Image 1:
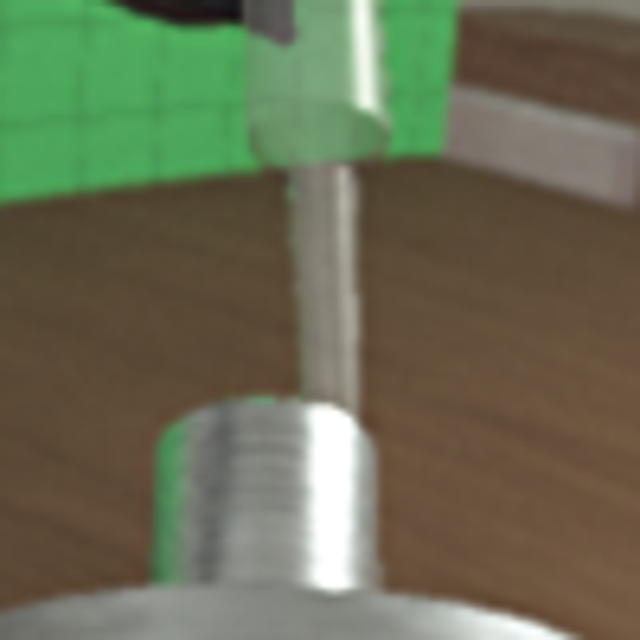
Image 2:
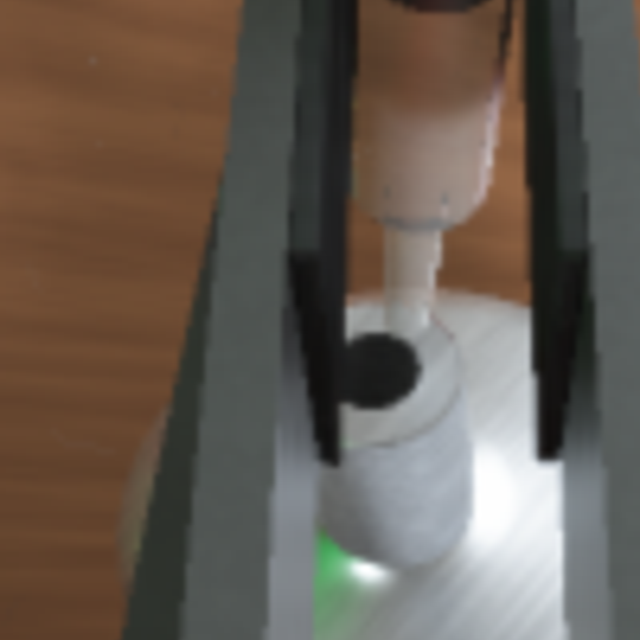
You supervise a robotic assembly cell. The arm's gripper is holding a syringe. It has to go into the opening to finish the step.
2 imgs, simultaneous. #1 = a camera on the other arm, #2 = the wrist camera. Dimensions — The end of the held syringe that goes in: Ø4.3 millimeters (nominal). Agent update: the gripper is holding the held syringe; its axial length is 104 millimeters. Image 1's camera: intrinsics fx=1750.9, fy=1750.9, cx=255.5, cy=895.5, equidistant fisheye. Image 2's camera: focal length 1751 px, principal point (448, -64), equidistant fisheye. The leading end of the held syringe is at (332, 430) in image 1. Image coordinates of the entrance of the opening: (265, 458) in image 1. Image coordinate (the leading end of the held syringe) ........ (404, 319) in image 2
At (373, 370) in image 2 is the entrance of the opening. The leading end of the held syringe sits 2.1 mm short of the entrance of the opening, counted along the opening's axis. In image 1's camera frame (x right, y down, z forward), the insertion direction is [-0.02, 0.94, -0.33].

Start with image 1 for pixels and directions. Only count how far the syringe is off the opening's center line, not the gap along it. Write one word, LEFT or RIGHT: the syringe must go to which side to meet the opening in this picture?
LEFT
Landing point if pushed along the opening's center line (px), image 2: (407, 335)
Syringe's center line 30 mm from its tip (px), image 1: (314, 40)
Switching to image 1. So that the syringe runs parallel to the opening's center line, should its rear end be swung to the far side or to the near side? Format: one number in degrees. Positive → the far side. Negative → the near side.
11
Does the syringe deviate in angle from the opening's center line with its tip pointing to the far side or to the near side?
Far side
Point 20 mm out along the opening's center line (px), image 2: (345, 205)
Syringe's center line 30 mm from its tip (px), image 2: (424, 98)
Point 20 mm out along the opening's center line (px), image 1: (270, 215)
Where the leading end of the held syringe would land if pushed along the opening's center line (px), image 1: (332, 459)
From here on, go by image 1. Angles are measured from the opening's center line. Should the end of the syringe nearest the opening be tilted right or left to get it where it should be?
left
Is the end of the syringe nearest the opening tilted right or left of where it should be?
right
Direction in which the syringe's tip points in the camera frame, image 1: [0.02, 0.99, -0.15]
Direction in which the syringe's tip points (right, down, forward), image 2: [-0.06, 0.64, 0.77]
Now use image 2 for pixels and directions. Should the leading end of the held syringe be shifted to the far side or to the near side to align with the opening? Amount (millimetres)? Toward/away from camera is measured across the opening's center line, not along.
Near side, 2.8 mm
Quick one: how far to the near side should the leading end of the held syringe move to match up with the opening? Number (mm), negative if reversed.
2.8
